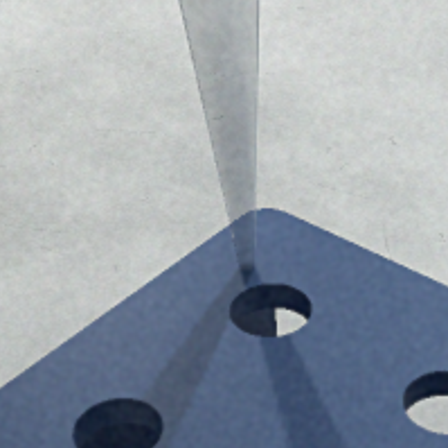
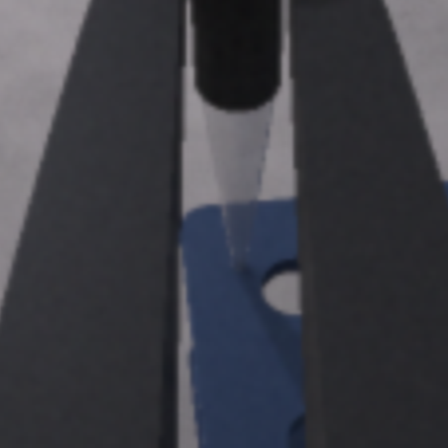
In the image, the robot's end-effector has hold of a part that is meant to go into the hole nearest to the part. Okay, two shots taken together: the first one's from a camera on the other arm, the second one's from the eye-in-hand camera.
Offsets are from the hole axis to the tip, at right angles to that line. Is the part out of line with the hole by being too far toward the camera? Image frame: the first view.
No
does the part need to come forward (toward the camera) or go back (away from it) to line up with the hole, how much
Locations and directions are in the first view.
forward, 10 mm
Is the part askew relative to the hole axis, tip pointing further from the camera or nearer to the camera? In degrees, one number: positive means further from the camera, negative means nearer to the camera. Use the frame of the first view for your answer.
1
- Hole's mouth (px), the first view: x=270, y=309
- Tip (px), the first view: x=246, y=266
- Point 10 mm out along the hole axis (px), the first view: x=267, y=253
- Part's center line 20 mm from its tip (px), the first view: x=235, y=152
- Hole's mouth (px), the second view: x=295, y=285
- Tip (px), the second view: x=239, y=265
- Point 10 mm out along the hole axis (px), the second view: x=298, y=254
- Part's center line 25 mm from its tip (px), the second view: x=238, y=184
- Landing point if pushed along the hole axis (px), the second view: x=239, y=266
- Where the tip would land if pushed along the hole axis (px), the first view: x=246, y=267
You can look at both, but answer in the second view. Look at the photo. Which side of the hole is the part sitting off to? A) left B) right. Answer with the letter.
A
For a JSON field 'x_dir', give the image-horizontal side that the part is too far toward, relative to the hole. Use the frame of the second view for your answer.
left
